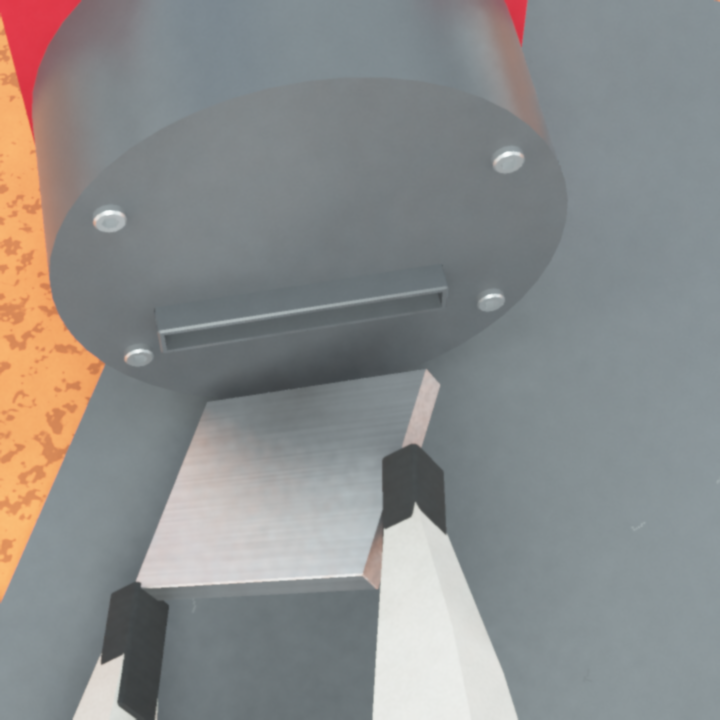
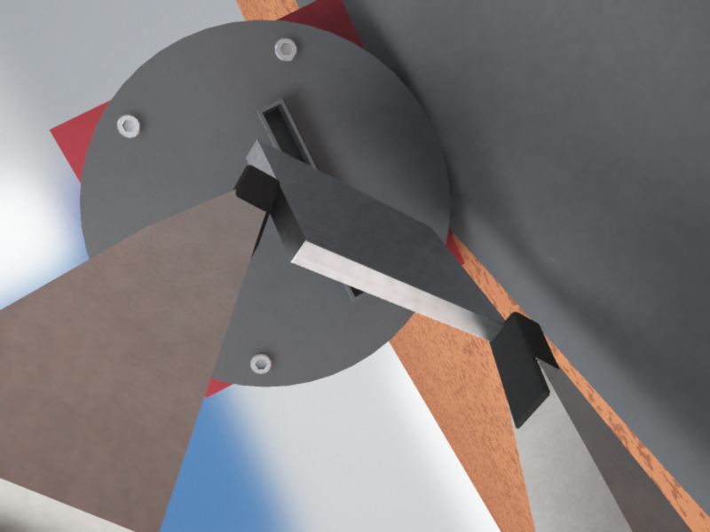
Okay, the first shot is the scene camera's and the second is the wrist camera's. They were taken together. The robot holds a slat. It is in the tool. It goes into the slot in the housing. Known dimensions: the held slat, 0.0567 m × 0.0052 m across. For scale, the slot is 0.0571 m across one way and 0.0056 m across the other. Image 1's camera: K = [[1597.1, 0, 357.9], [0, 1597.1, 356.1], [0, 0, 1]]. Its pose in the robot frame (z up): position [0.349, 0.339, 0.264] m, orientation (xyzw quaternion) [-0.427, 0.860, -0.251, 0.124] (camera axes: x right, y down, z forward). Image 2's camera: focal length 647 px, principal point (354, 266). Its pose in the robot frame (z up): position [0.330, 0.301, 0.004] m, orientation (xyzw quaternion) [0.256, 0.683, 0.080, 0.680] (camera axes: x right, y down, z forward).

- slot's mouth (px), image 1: (305, 321)
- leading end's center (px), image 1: (318, 393)
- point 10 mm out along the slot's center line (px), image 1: (313, 361)
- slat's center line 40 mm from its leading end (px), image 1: (258, 564)
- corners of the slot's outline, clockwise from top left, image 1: (164, 335), (442, 291), (441, 307), (167, 350)
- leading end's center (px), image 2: (346, 195)
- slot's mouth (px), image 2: (319, 203)
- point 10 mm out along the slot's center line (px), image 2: (323, 206)
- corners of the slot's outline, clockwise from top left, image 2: (262, 112), (280, 103), (372, 288), (355, 297)
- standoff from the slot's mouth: 13.5 mm
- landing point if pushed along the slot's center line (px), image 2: (339, 192)
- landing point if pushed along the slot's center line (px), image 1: (307, 338)
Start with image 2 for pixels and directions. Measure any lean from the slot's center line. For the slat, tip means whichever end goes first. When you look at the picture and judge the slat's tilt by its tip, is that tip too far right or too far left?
The tip is too far left.
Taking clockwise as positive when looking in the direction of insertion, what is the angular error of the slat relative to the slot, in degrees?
-35°
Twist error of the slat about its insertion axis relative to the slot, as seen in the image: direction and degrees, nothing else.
counterclockwise 35°
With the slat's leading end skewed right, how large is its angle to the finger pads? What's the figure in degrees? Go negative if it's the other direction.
-21
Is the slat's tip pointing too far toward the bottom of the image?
No
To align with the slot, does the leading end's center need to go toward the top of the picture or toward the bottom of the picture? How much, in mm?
down, 3.1 mm
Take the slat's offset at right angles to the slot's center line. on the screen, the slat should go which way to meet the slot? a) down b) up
a
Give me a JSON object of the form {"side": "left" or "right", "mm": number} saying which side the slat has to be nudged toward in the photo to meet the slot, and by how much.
{"side": "left", "mm": 5.6}
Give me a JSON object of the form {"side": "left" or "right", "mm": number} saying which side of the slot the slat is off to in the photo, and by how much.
{"side": "right", "mm": 5.6}
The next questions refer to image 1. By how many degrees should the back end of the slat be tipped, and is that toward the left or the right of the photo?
26°, toward the right.
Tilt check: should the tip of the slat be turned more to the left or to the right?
left
